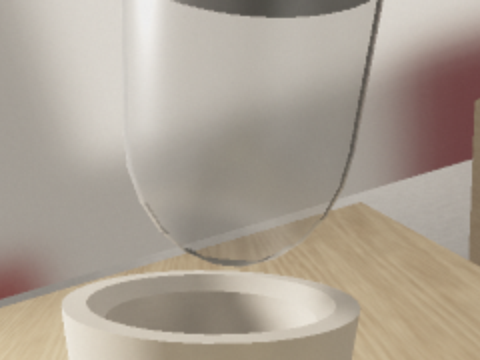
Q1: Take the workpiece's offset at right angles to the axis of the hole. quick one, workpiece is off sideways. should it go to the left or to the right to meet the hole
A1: to the left
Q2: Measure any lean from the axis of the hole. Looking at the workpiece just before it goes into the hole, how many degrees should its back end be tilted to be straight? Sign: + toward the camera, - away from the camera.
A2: +2°
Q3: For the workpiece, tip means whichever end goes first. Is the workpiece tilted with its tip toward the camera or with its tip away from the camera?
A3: It's tilted 2° with its tip toward the camera.
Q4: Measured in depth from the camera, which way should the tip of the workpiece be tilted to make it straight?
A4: Away from the camera
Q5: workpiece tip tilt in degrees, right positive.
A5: -4
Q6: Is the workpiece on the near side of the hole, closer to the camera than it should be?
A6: No
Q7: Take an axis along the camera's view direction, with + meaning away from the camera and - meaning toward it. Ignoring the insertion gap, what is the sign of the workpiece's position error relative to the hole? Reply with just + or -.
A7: +
